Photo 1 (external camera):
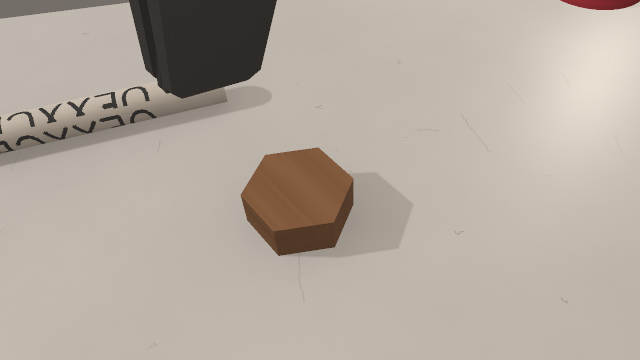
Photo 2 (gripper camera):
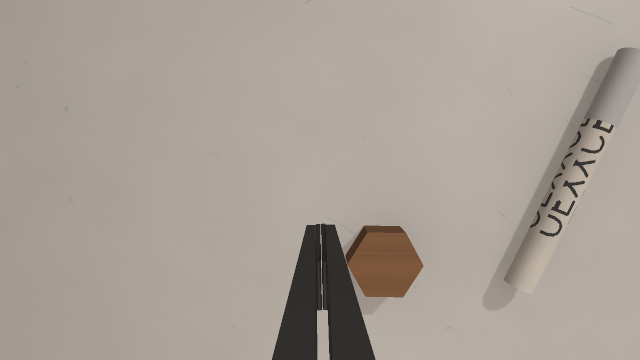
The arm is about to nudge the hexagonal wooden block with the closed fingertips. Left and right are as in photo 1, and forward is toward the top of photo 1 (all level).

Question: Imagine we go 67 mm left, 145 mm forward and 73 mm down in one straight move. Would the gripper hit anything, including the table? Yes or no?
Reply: No
